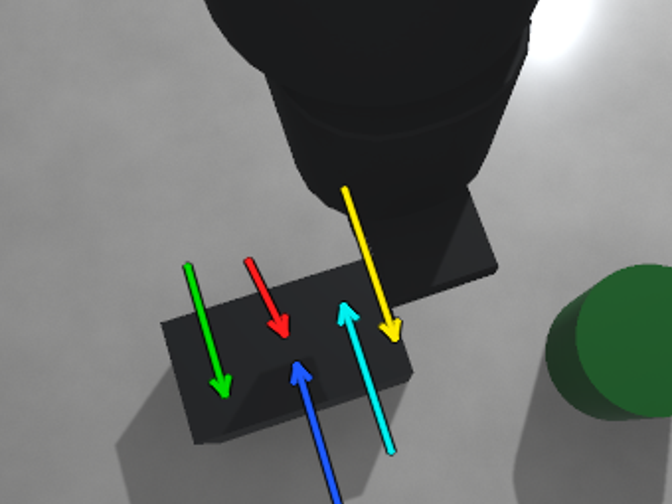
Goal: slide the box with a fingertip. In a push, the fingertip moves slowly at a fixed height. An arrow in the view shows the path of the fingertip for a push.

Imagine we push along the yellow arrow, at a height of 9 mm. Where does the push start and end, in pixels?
From (344, 189) to (395, 338)

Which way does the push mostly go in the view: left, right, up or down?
down

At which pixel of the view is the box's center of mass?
(292, 354)

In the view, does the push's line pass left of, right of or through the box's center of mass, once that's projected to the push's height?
Right of it

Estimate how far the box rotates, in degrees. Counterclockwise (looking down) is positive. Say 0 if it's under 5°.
-38
